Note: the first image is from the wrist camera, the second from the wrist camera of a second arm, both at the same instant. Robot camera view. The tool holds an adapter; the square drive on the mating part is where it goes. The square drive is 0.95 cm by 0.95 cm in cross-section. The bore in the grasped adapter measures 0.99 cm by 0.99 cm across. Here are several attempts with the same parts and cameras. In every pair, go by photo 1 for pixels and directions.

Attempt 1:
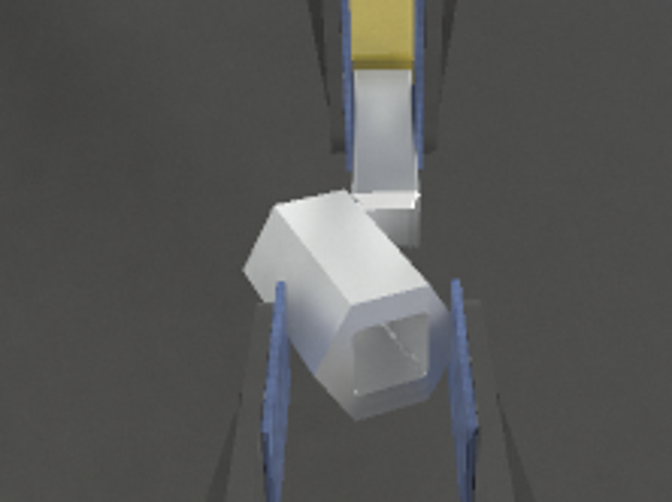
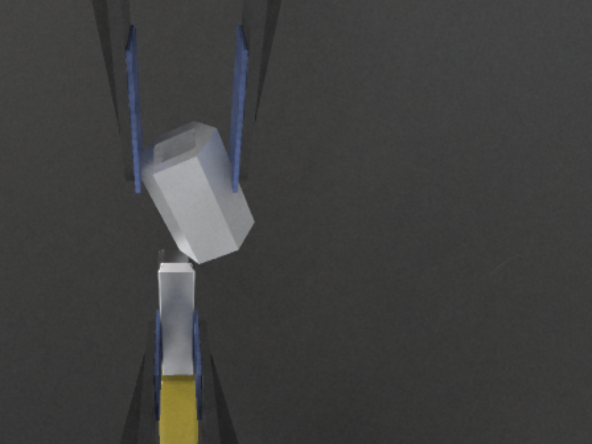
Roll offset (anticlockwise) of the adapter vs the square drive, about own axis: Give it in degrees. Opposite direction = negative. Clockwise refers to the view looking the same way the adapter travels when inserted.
-0.7
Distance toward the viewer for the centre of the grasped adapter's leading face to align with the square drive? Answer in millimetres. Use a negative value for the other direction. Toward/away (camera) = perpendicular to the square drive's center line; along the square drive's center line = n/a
0.6
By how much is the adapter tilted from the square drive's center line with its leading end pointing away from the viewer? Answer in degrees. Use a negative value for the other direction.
4.0

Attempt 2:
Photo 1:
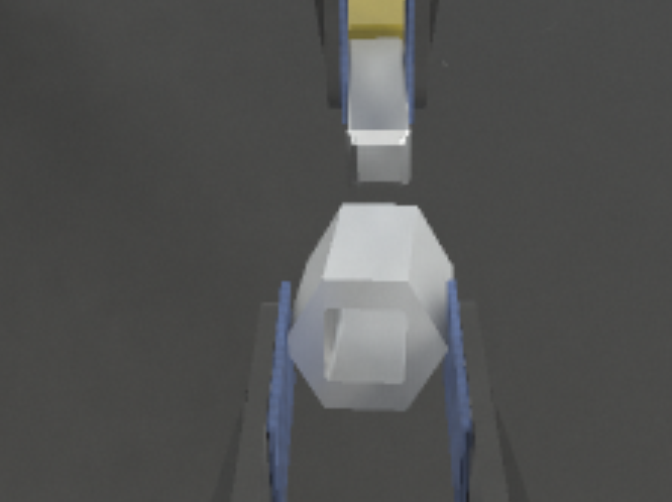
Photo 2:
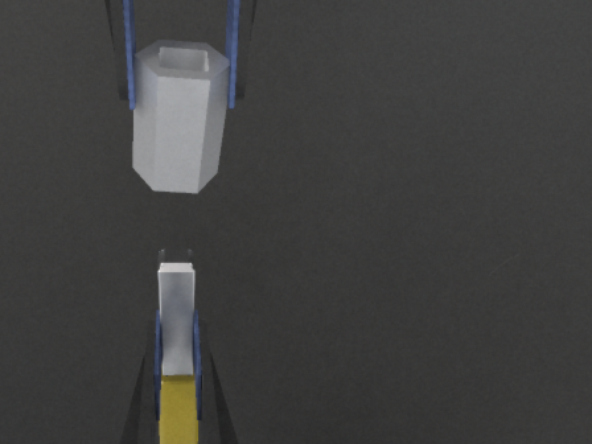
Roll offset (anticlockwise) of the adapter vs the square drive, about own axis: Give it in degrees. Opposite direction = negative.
0.0
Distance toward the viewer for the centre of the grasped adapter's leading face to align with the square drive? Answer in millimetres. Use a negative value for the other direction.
5.1
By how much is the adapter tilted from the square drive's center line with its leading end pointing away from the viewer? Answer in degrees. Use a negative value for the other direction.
8.1

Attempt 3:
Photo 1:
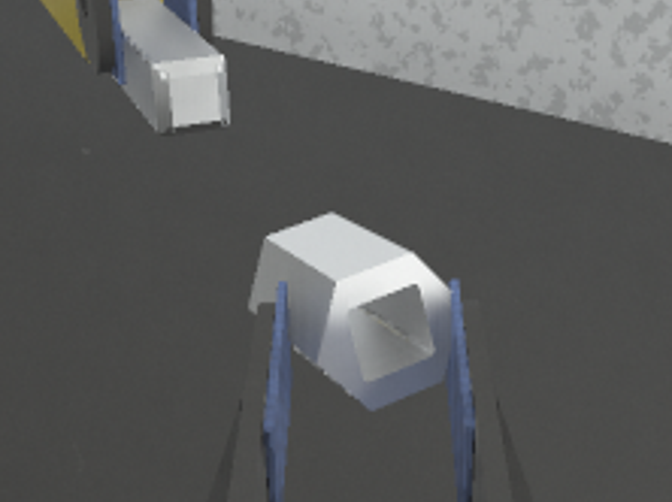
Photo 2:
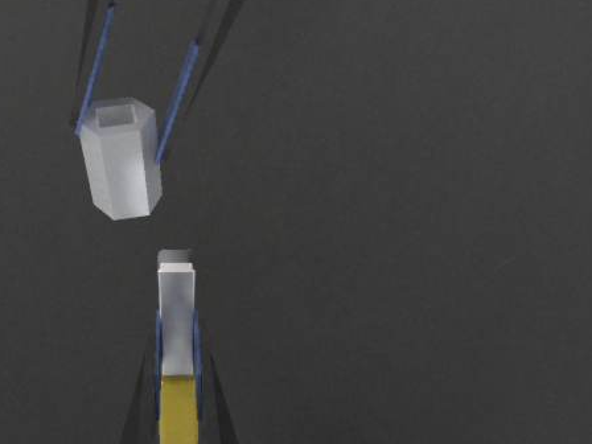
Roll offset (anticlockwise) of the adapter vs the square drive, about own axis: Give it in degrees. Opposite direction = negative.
9.1
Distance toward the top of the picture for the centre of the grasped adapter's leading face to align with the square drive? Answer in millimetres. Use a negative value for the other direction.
27.2
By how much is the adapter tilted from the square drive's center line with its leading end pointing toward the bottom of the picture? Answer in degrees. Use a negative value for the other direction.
9.1

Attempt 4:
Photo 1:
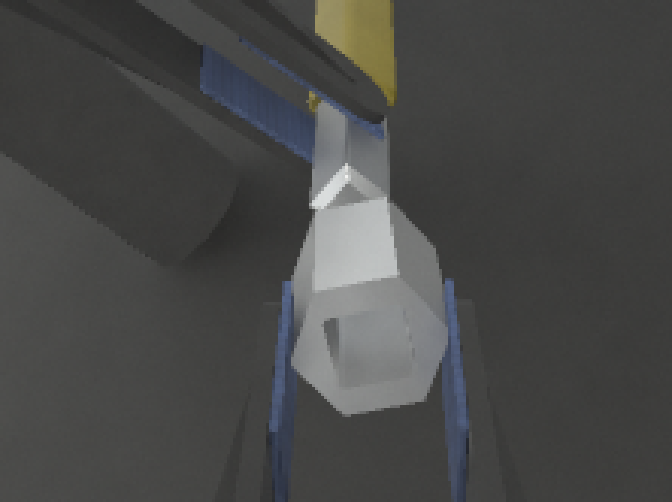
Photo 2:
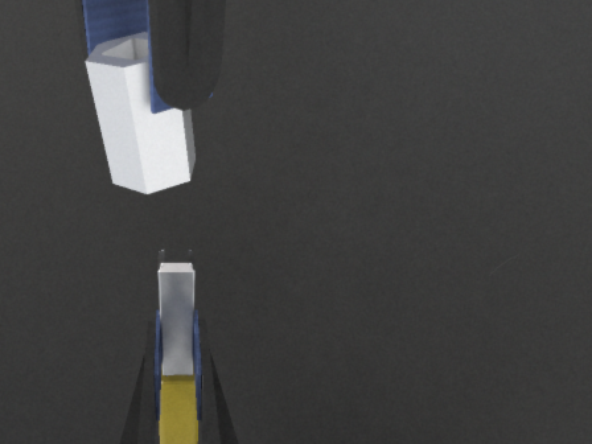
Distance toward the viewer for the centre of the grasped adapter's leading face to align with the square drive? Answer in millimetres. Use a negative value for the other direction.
-4.2
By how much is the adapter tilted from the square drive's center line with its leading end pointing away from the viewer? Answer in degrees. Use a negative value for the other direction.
7.0

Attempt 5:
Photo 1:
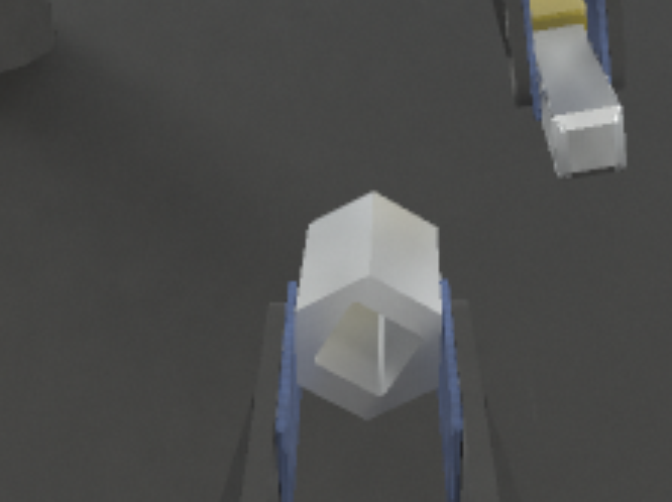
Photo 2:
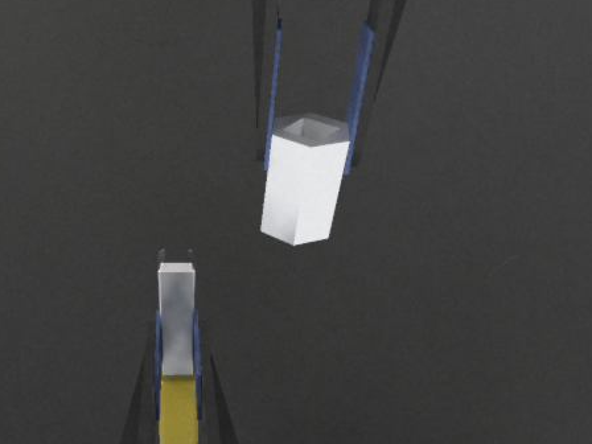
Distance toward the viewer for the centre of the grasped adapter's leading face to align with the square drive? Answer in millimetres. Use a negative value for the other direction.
9.2
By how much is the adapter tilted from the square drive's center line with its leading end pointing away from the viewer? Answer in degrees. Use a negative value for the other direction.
2.0
